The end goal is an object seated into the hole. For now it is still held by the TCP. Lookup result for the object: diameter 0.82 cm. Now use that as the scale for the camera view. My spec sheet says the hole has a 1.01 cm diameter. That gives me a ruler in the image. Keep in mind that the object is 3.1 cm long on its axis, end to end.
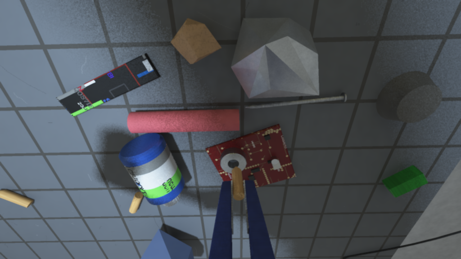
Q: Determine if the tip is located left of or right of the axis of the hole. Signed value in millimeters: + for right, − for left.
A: 2.3
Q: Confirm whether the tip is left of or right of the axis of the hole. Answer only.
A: Right
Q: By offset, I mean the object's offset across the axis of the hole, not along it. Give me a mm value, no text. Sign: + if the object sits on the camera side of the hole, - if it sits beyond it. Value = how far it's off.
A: 2.1
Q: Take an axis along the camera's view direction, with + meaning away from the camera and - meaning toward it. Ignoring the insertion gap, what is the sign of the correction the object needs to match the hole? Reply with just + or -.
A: +
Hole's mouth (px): (233, 164)
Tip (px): (236, 167)
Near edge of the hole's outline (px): (233, 159)
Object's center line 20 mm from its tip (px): (237, 184)
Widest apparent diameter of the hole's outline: 11 px
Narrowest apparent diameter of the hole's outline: 9 px
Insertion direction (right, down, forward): [0.00, -0.51, 0.86]
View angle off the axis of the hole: 40 deg
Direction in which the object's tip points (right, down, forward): [-0.04, -0.51, 0.86]
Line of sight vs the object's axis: 41 deg
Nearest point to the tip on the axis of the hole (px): (233, 169)
